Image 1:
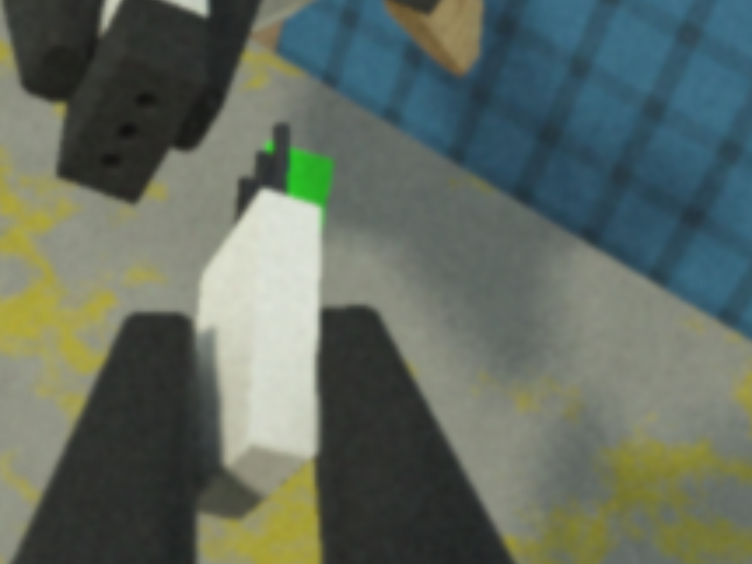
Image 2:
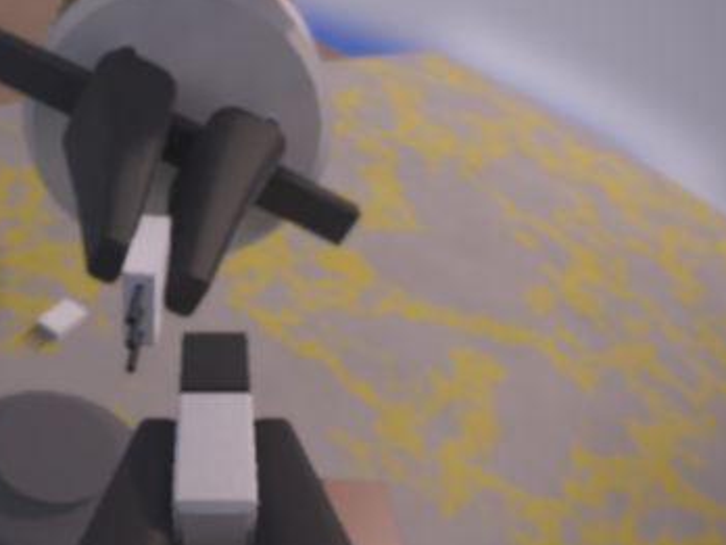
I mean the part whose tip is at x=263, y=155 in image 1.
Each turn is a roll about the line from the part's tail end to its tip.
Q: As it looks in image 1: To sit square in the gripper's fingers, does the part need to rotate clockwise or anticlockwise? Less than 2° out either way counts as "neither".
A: anticlockwise

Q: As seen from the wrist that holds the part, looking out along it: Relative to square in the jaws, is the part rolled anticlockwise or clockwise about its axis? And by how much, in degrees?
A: clockwise, 25°
